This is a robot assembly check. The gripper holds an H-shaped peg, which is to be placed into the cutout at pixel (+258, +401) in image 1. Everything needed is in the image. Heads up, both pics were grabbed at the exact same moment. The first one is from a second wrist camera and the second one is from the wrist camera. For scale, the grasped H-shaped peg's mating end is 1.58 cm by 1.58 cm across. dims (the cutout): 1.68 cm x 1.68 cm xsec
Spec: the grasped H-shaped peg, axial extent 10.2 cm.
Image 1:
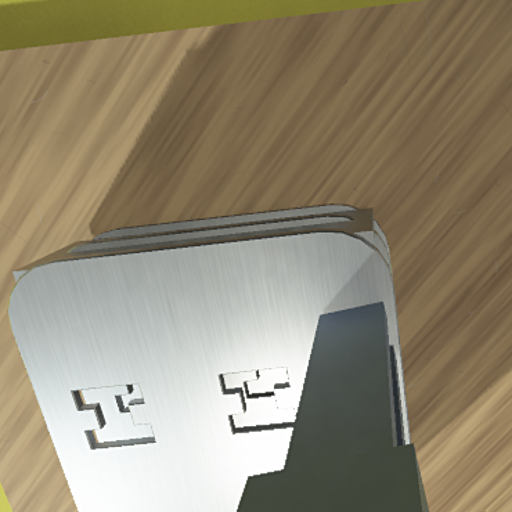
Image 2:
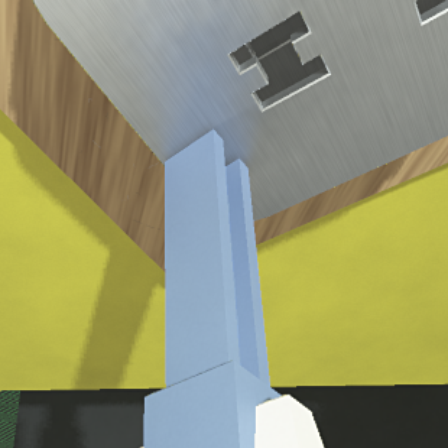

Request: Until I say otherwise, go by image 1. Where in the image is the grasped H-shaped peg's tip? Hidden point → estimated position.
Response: [358, 337]

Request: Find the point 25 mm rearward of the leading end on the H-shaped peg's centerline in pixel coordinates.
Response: [356, 380]

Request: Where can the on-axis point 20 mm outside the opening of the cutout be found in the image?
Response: [243, 442]

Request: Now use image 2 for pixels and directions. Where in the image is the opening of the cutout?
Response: [279, 64]

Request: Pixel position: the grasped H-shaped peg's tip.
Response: [206, 163]

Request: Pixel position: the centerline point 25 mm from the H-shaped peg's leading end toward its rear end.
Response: [210, 234]

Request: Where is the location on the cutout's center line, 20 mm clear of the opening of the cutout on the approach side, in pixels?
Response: [289, 122]

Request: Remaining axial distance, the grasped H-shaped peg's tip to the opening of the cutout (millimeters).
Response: 0.1 mm

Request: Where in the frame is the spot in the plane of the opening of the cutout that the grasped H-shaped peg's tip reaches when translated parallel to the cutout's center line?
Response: [206, 163]

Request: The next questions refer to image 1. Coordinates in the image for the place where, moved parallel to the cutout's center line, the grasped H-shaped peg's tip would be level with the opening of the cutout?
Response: [358, 336]

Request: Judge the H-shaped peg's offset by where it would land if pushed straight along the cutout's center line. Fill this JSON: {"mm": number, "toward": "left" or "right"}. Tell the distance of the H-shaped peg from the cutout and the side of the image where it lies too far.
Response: {"mm": 20.7, "toward": "right"}

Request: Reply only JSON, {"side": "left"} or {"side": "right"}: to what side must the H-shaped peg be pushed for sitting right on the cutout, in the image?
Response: {"side": "left"}

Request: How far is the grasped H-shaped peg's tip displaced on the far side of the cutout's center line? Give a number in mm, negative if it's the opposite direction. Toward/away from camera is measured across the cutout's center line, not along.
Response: -23.5

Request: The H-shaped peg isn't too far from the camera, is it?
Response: No, it isn't.

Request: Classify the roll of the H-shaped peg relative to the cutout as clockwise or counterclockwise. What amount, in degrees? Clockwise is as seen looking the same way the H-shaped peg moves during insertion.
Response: counterclockwise, 6°

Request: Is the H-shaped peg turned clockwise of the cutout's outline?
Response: No.
